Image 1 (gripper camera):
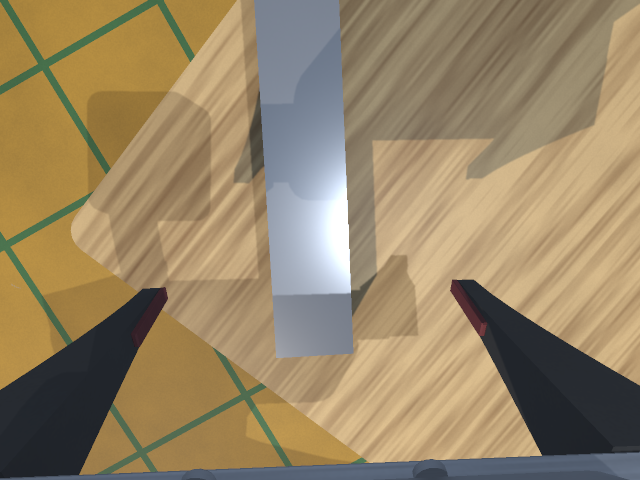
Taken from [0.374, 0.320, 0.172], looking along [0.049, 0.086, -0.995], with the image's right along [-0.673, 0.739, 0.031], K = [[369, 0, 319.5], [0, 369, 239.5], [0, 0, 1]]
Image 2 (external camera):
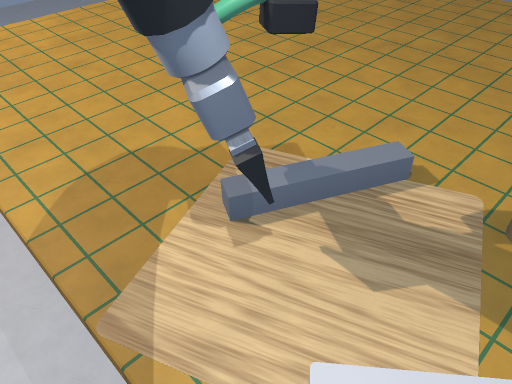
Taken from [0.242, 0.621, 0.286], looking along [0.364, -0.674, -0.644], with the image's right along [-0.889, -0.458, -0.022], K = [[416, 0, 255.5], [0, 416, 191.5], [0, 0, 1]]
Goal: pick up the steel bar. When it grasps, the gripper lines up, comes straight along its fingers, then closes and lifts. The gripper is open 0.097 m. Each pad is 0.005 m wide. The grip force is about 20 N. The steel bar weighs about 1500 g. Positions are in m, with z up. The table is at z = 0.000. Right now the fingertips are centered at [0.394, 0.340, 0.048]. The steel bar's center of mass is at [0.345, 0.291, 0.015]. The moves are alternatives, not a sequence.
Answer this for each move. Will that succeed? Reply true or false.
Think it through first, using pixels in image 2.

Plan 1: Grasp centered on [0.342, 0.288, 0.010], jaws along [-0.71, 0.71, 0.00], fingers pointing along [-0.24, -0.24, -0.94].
Open fingertips: [304, 156] and [342, 211]
Their height above the table: 0.010 m
Way in: clear.
The fingers overlap it by 0.022 m from their tips.
Width at the pads: 0.030 m
Once gripped, the pads press on it head-on.
Weight: about 1500 g
Center of mass: [318, 178]
The pads can hold that.
Answer: true

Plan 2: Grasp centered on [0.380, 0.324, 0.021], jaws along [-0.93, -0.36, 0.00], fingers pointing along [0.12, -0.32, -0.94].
Open fingertips: [227, 180] and [323, 185]
Their height above the table: 0.021 m
Way in: a finger hits the steel bar at [225, 177].
Answer: false

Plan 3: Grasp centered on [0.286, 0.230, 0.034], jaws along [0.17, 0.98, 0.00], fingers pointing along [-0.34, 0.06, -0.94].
Open fingertips: [373, 169] and [410, 127]
Their height above the table: 0.034 m
Way in: clear.
Between the pads: nothing. They close 0.003 m short of it.
Answer: false

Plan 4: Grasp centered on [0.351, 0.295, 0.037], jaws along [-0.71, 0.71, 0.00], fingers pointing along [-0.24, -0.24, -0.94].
Open fingertips: [295, 138] and [334, 192]
Their height above the table: 0.037 m
Way in: clear.
Between the pads: nothing. They close 0.006 m short of it.
Answer: false
